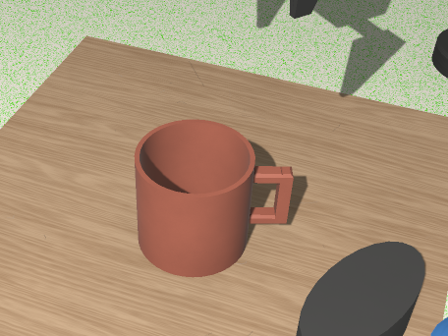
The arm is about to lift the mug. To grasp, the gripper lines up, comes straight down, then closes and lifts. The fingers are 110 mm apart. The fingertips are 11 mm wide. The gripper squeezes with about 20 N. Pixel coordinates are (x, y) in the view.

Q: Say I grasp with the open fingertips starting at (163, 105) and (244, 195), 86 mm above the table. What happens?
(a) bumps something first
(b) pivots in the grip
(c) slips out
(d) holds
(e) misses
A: e
